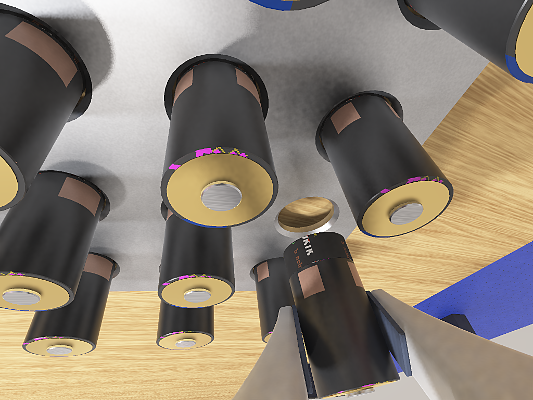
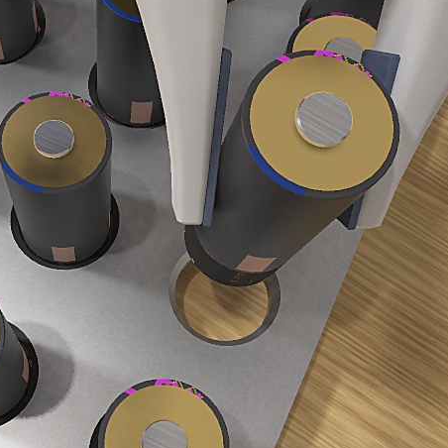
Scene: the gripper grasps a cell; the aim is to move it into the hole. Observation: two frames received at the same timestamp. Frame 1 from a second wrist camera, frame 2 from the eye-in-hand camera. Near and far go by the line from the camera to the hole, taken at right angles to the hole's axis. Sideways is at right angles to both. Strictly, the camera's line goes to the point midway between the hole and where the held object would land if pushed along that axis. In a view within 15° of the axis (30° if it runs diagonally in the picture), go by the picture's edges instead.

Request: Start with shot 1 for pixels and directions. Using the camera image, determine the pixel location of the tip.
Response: (313, 248)
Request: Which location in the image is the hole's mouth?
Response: (306, 219)
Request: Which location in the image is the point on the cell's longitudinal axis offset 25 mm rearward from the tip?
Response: (333, 309)
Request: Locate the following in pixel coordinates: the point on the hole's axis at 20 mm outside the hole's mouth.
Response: (317, 255)
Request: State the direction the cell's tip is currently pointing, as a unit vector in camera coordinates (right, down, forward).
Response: [-0.18, -0.78, 0.60]
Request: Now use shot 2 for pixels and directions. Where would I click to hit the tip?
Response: (235, 236)
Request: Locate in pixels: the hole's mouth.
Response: (224, 291)
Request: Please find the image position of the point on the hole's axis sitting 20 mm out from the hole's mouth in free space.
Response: (241, 263)
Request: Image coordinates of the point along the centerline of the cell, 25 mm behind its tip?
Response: (269, 191)
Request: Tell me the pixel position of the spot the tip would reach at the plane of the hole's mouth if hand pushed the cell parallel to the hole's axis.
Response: (219, 268)
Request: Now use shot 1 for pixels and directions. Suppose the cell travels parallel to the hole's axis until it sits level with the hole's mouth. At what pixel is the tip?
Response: (303, 210)
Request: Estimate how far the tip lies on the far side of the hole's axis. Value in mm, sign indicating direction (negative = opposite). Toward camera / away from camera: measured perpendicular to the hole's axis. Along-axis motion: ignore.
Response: -7.1
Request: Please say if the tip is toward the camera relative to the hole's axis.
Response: yes
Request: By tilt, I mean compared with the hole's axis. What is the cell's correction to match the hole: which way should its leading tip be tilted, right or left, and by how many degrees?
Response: Right, 2 degrees
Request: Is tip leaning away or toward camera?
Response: toward
